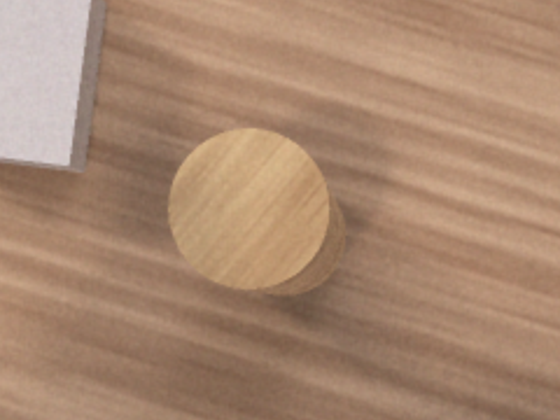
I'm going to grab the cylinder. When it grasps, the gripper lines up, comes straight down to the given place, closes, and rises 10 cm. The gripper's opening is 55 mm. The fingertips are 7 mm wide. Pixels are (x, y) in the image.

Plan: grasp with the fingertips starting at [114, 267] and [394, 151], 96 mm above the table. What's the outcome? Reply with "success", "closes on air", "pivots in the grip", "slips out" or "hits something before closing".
success
